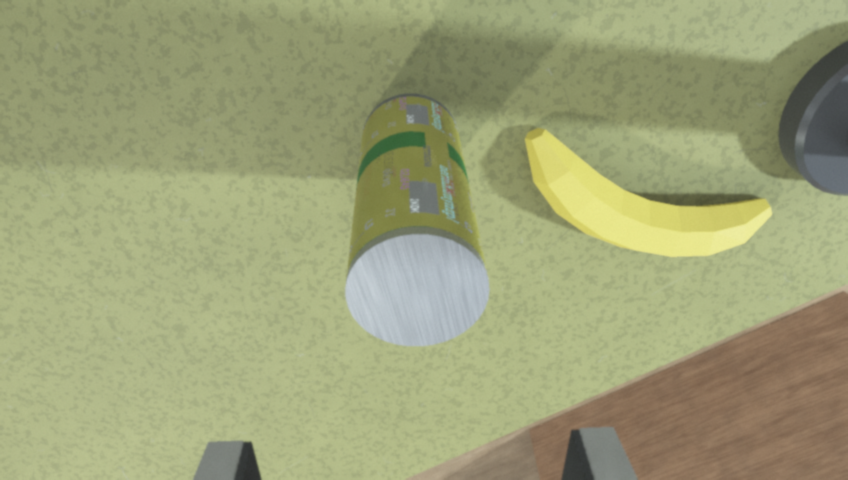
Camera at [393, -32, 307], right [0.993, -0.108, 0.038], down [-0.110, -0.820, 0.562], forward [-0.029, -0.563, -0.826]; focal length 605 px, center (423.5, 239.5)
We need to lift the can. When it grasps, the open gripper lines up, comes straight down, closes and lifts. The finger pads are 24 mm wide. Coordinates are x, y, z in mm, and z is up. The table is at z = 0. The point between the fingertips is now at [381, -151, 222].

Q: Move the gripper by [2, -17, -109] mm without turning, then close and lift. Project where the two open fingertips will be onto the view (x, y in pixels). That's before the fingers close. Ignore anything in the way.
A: [328, 252] and [504, 247]

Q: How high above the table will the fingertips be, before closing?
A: 113 mm

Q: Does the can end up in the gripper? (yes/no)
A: yes

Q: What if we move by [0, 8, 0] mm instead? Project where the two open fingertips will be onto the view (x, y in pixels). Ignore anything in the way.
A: [251, 452] and [564, 440]

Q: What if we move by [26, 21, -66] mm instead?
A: [369, 224] and [601, 218]
